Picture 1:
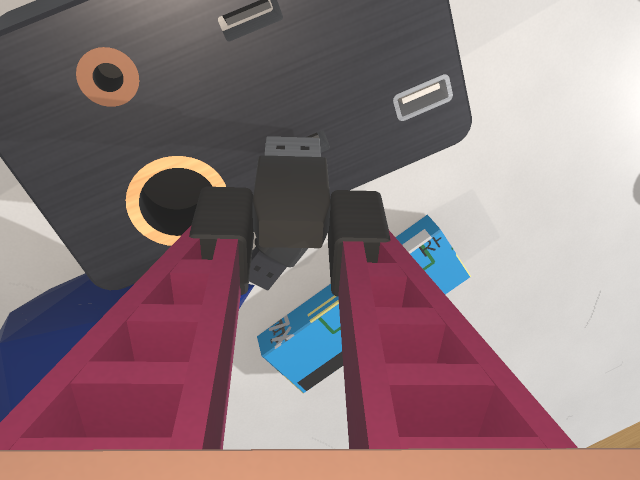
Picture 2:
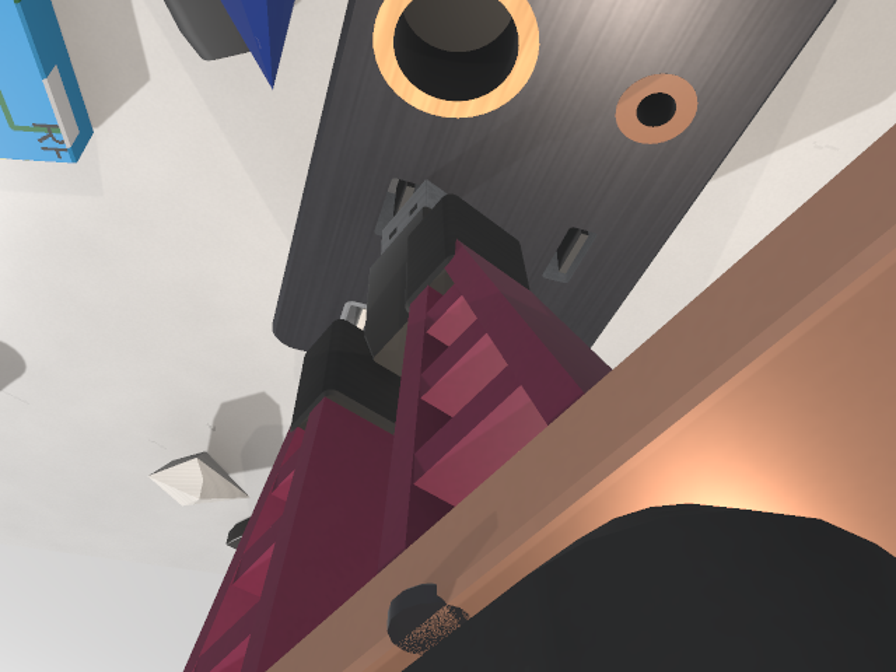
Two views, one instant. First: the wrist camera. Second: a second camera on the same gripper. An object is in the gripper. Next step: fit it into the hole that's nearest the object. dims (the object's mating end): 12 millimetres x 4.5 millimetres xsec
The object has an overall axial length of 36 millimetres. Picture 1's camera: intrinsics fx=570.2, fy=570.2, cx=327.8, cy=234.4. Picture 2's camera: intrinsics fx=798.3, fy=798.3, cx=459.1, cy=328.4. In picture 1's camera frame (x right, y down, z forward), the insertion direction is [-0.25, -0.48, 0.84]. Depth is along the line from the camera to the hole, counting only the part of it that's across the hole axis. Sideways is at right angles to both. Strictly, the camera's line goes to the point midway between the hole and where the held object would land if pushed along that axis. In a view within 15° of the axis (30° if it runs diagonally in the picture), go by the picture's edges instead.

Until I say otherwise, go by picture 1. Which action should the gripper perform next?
Tilt the object's back end 13° to the right, pivoting on its leading end. Roll it 21° anticlockwise, as seen from its back end. Move the object 1.4 mm to the right and 2.7 mm further from the camera. Then guide it straight in.
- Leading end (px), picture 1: (293, 145)
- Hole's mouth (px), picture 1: (302, 149)
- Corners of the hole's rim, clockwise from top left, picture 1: (273, 151), (323, 129), (330, 148), (281, 169)
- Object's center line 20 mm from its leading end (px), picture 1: (292, 189)
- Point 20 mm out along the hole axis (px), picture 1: (323, 185)
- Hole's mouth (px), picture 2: (397, 210)
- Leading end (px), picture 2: (414, 212)
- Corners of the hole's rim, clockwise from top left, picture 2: (392, 177), (423, 185), (402, 241), (373, 233)
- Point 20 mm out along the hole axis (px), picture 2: (388, 297)
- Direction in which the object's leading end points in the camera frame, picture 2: [-0.05, -0.58, 0.81]
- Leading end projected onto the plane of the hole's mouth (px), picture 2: (415, 206)
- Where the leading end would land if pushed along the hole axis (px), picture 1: (291, 143)
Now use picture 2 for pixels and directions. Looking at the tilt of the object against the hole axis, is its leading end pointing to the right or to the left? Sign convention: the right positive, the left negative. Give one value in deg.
-2
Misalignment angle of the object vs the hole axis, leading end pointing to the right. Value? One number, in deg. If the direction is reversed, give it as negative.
-2
